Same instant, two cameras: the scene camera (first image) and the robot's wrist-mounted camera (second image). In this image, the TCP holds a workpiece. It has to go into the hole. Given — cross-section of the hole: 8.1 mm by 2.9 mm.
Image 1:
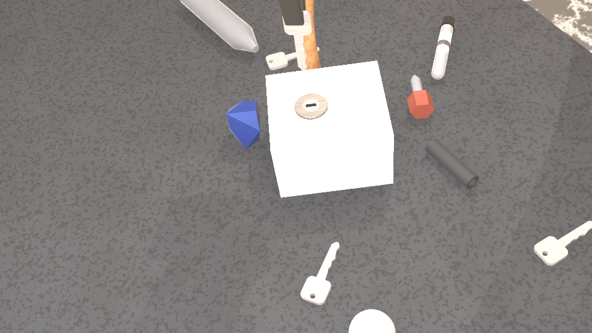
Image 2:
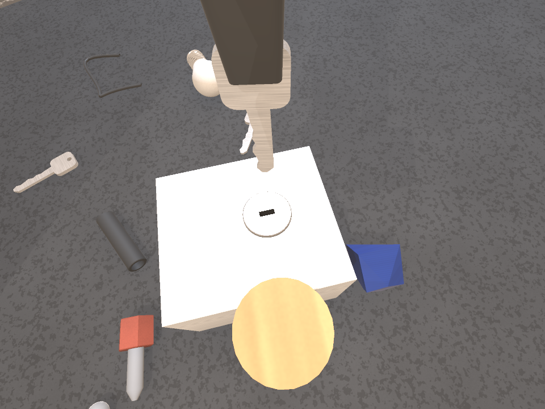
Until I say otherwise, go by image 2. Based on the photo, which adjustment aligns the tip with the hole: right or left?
left

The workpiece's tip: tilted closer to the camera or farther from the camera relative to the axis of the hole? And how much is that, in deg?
0°

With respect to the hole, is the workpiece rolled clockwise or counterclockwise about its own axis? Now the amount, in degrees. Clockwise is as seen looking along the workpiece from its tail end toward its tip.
13° clockwise

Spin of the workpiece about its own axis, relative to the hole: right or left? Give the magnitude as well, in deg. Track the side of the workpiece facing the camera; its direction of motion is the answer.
13° left
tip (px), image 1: (303,69)
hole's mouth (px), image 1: (311,105)
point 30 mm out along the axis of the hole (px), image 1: (307,77)
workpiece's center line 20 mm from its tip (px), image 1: (300,48)
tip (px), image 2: (264,169)
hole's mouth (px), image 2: (266,212)
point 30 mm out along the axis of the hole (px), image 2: (262,183)
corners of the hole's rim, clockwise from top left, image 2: (258,212), (273,208), (275,213), (259,216)
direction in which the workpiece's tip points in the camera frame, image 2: [0.04, 0.44, 0.90]
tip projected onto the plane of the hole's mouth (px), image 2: (270,211)
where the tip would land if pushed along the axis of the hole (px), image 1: (308,105)

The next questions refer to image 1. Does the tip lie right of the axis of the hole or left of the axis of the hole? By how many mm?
1.7 mm left
